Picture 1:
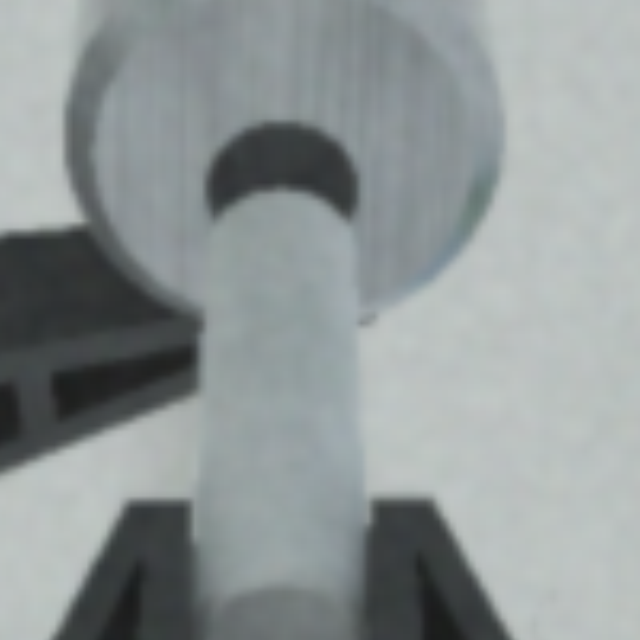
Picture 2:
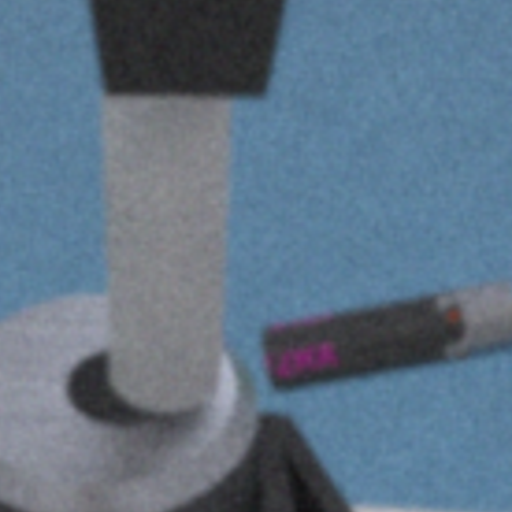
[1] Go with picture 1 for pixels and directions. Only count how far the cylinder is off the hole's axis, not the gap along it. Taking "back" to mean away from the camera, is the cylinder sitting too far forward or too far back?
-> too far back
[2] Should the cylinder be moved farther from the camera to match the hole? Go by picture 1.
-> No
